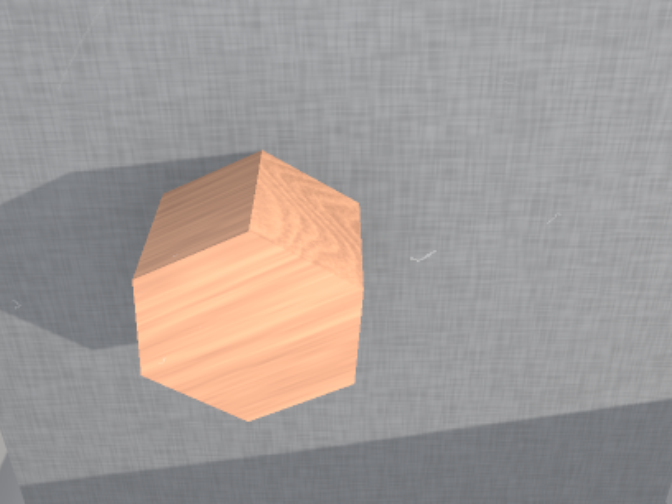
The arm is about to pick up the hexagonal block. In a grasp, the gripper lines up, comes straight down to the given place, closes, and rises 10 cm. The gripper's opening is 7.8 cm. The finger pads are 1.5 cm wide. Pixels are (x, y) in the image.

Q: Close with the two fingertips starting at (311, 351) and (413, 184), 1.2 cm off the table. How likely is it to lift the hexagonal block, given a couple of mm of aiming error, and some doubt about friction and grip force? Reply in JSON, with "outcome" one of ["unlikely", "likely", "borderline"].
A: {"outcome": "unlikely"}
